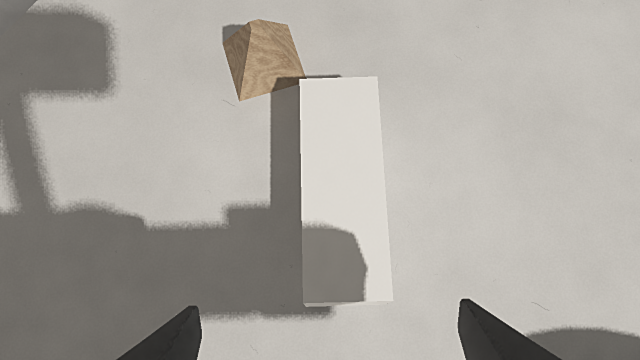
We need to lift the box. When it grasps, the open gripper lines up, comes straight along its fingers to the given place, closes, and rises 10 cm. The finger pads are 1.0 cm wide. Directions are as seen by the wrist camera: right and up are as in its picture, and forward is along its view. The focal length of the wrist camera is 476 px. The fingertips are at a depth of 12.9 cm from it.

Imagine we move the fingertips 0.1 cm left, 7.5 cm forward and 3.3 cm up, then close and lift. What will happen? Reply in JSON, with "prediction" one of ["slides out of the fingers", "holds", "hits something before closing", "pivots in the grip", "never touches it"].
{"prediction": "holds"}

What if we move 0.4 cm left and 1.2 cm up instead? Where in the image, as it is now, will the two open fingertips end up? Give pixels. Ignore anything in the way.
(186, 274) and (444, 268)

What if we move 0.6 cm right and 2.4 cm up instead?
(223, 231) and (481, 224)
